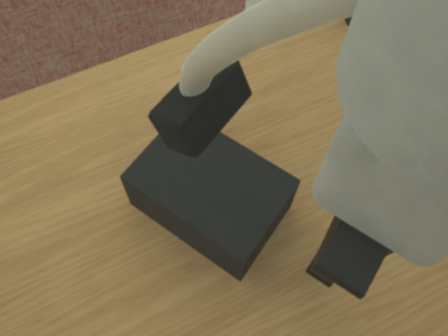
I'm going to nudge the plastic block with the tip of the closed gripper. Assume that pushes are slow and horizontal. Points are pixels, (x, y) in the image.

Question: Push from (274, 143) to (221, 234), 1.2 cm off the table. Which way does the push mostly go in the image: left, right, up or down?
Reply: down

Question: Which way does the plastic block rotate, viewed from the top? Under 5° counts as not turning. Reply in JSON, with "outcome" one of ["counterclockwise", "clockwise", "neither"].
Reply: {"outcome": "clockwise"}
